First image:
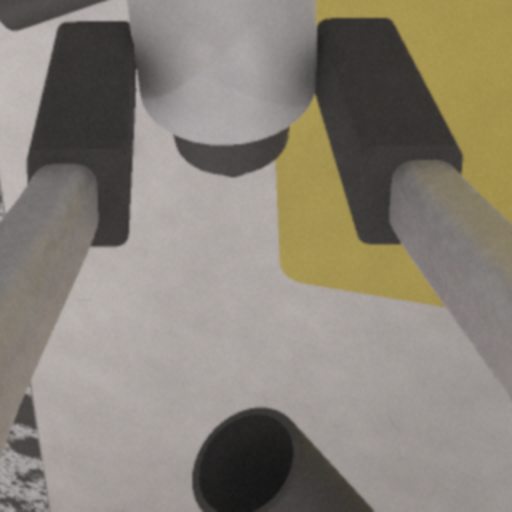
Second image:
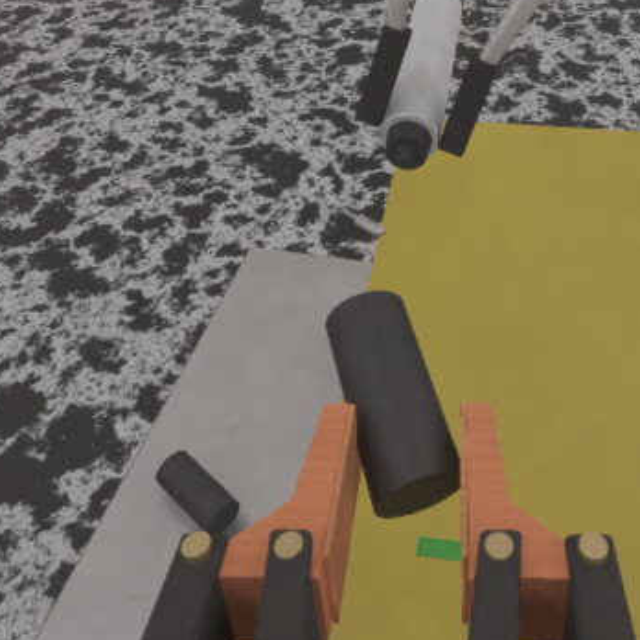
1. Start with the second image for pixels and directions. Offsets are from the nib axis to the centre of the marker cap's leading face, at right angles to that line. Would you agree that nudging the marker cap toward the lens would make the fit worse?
Yes

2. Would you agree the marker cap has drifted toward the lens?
Yes

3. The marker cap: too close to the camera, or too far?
Too close

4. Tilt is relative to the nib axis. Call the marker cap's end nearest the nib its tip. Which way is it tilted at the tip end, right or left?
left

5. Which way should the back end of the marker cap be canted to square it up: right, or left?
It should be canted left.

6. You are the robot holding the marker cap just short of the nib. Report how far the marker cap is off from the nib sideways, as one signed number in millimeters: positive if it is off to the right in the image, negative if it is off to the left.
-1.2 mm

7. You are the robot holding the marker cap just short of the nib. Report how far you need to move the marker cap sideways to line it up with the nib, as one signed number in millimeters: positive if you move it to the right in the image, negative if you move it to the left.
+1.2 mm
